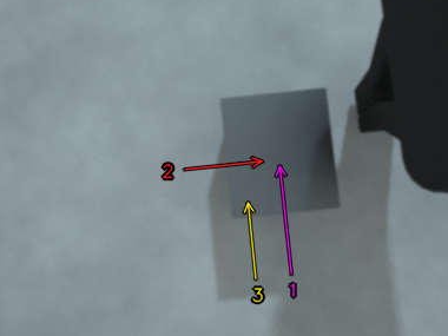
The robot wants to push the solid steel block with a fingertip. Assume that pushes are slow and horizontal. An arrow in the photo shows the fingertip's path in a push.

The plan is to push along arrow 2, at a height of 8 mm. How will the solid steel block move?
It slides along with almost no turn.
